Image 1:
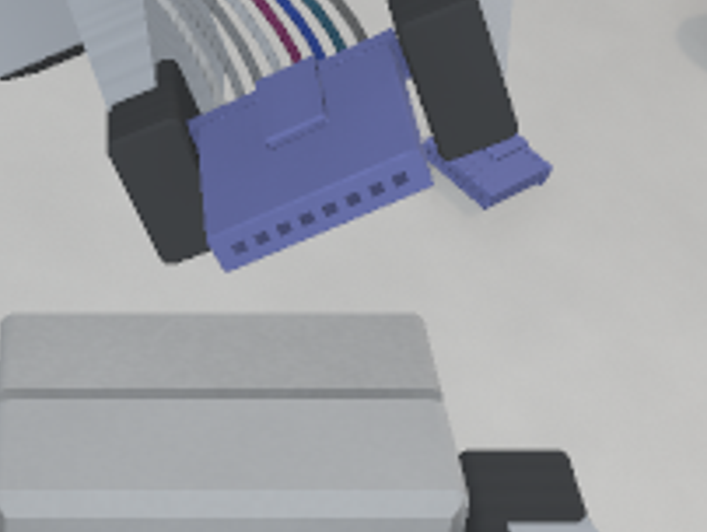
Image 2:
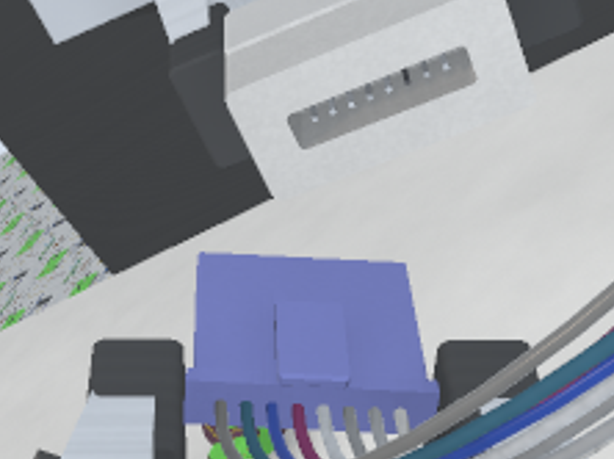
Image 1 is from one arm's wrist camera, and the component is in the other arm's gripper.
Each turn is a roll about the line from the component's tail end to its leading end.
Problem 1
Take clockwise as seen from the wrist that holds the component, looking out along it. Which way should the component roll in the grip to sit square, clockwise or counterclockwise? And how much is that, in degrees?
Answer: 3 deg counterclockwise

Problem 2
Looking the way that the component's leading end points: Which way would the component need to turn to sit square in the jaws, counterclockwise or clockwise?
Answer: counterclockwise
